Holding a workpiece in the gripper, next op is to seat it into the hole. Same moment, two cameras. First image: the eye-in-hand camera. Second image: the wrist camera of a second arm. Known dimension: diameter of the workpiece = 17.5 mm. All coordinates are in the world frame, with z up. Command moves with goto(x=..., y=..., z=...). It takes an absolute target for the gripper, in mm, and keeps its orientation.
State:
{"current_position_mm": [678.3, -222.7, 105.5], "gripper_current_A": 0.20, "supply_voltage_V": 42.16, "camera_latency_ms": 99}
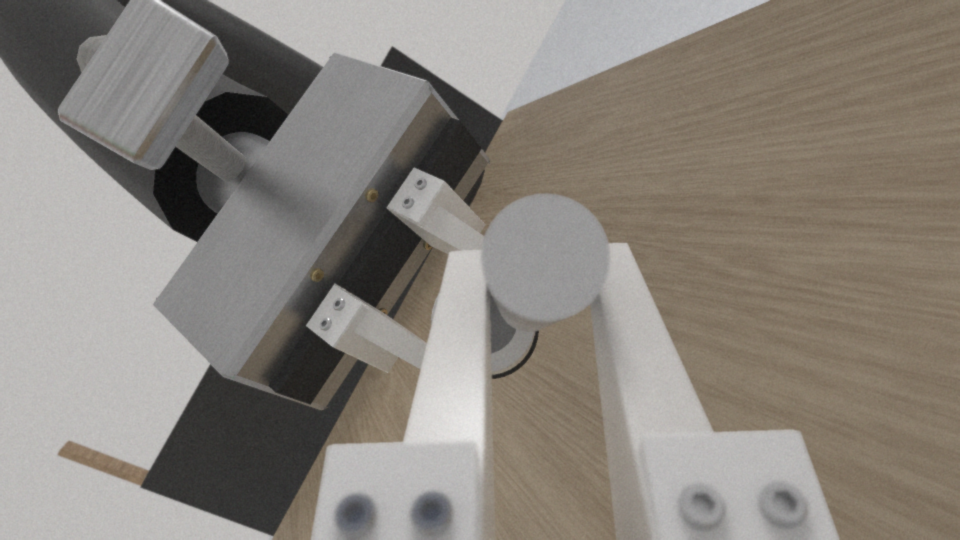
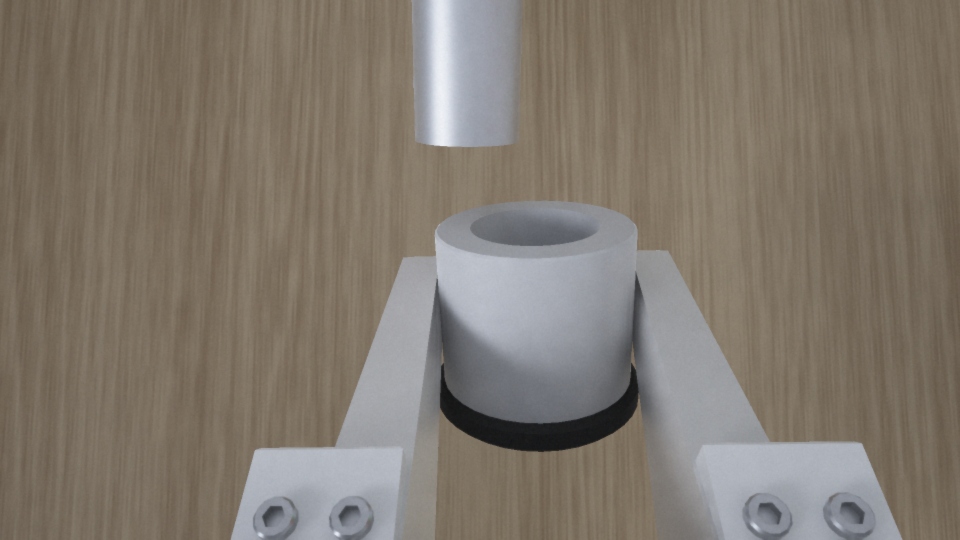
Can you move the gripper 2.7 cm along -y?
goto(x=678.3, y=-249.7, z=105.5)
